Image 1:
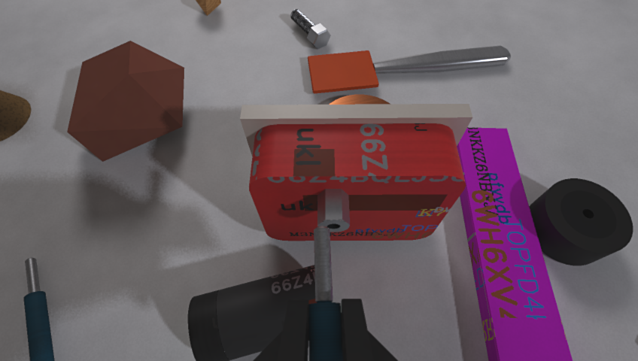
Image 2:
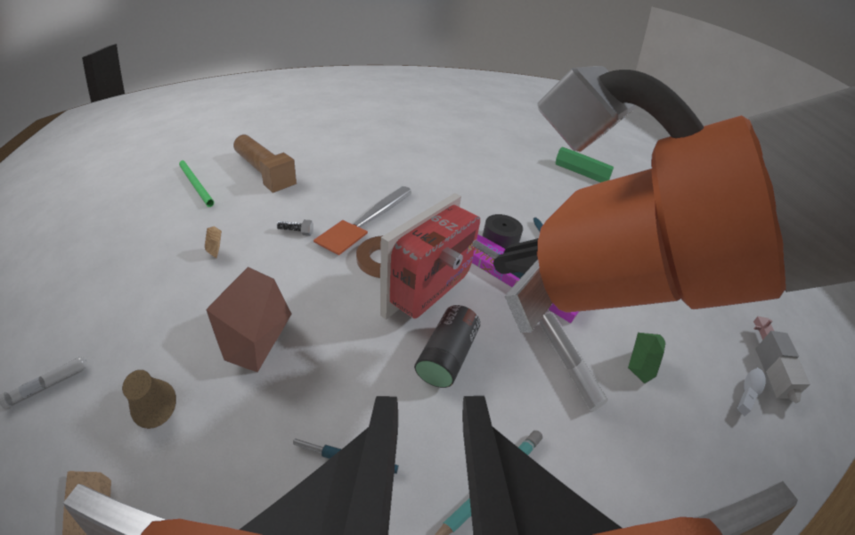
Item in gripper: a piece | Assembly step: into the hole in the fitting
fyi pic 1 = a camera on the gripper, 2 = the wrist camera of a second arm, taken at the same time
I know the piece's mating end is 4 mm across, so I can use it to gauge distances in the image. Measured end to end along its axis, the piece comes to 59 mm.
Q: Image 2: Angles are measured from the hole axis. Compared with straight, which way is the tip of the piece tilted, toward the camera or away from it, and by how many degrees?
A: Toward the camera, 5°
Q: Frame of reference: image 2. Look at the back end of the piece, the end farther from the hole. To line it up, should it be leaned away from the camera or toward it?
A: Toward it
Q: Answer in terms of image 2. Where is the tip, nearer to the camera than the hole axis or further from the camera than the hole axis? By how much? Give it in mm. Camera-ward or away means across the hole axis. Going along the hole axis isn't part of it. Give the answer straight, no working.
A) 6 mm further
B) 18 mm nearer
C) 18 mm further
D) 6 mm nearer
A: B
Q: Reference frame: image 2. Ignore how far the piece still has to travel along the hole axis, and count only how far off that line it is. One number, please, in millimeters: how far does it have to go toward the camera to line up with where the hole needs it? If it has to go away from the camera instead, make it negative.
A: -18 mm
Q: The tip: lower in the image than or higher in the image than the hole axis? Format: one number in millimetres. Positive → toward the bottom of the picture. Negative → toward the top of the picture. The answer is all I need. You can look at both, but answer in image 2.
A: -15
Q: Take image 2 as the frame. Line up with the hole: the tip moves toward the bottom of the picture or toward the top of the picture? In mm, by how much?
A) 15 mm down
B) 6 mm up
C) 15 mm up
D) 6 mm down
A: A
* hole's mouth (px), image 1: (333, 226)
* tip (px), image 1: (321, 227)
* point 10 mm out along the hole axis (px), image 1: (334, 256)
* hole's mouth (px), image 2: (458, 262)
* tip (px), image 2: (473, 242)
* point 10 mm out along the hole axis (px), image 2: (471, 269)
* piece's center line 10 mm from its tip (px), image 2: (488, 251)
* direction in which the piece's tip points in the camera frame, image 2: [-0.79, -0.52, 0.33]
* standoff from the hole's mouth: 10 mm
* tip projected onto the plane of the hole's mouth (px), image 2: (460, 235)
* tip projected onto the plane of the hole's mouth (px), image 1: (321, 193)
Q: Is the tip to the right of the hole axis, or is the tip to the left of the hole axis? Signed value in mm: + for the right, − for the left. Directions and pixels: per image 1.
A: -3
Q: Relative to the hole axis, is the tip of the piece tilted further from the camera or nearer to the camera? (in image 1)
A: nearer
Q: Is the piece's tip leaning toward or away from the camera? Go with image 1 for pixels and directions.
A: It's leaning toward the camera.
